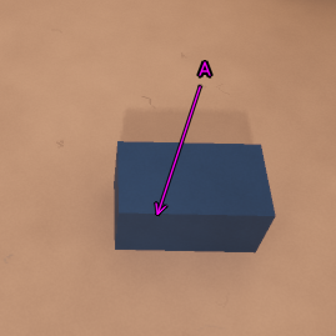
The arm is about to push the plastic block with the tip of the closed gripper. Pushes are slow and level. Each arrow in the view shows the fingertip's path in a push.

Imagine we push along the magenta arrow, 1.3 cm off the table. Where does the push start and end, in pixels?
From (200, 86) to (157, 214)

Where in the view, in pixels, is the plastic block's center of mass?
(187, 197)

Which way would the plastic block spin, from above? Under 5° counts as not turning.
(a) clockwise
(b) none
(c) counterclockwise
c
